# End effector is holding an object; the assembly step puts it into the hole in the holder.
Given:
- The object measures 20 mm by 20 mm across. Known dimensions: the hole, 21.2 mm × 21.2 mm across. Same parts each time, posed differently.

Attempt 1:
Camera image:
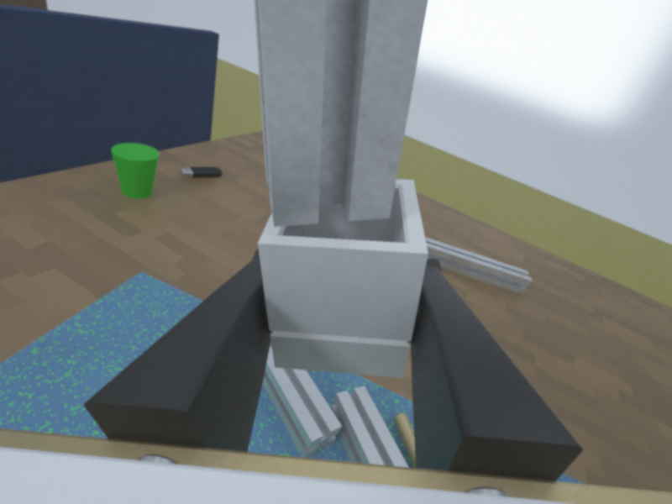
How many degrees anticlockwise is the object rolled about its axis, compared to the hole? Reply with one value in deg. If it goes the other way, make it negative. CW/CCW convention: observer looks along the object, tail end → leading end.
17
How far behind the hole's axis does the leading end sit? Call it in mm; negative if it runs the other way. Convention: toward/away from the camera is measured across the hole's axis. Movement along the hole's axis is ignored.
0.4
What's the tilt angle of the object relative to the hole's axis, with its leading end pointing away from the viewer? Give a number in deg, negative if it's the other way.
3
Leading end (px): (322, 192)

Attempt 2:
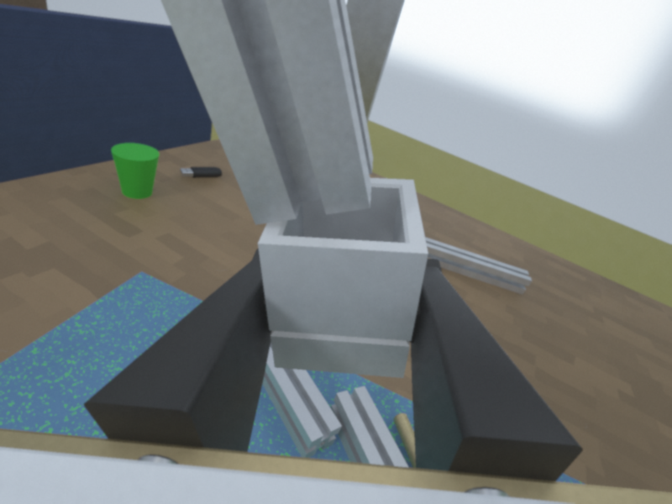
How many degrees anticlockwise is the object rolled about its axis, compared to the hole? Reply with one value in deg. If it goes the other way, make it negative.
-1
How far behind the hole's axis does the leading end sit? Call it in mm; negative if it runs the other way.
0.4
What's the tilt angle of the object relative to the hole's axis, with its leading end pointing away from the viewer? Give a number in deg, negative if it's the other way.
1
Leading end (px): (319, 188)

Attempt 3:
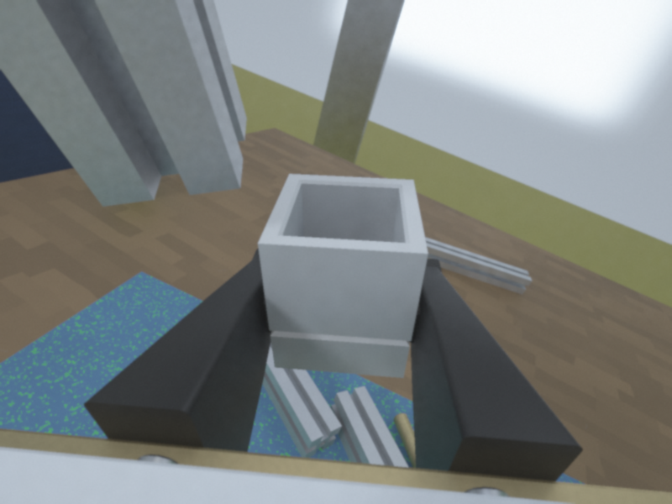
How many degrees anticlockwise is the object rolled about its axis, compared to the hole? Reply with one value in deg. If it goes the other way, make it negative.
11
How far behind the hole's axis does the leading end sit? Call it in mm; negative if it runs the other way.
-0.1
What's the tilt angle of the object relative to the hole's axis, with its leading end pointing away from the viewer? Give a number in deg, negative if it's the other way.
12
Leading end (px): (182, 157)

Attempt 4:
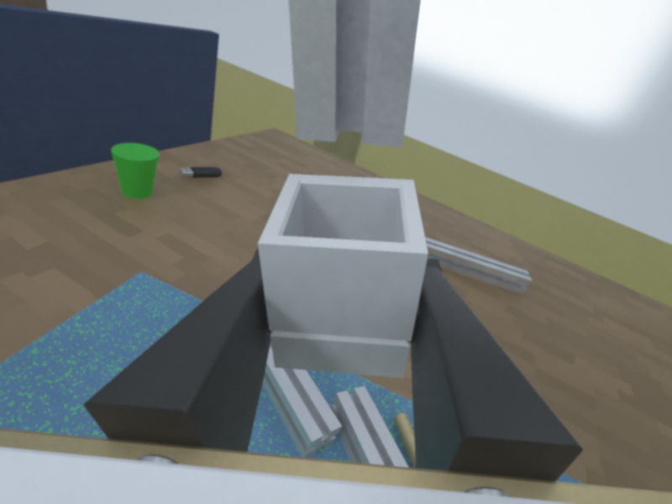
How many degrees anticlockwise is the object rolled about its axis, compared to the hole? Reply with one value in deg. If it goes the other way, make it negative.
-5
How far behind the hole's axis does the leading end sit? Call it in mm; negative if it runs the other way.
15.3
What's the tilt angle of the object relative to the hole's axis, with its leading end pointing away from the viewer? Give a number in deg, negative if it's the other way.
4
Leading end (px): (355, 123)

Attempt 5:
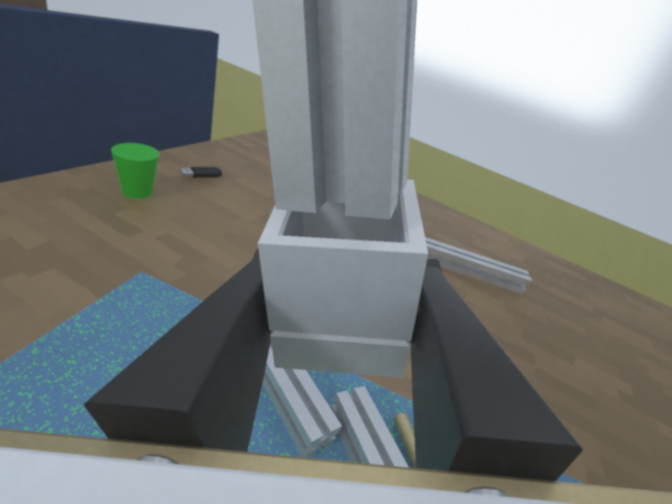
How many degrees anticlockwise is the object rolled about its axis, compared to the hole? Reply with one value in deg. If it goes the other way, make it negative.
-12
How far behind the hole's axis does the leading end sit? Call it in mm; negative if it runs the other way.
0.1
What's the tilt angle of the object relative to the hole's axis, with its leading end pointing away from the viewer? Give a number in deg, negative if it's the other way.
-8
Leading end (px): (346, 194)

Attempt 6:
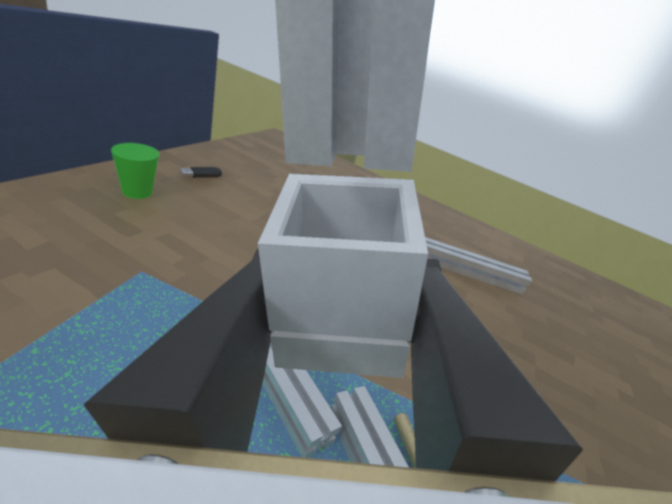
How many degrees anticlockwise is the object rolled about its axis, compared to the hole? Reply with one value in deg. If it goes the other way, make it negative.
-3
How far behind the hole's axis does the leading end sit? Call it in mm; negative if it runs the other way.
2.1
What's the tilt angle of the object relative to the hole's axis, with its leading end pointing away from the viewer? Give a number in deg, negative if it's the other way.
-1
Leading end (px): (353, 146)
